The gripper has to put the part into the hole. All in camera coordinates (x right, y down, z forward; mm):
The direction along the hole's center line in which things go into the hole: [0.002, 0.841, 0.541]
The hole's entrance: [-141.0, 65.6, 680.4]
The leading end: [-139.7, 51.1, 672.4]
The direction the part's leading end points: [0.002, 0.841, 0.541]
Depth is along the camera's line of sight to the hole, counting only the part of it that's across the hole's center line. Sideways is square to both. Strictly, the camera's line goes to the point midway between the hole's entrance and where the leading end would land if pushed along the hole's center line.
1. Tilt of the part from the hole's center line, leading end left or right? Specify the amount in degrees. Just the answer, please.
0 deg
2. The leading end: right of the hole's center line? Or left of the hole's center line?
Right
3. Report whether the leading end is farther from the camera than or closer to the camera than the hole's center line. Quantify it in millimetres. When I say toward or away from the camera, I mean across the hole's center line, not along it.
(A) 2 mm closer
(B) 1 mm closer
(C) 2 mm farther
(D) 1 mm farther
D
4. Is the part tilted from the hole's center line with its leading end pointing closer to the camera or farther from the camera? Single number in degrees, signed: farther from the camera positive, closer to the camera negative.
0
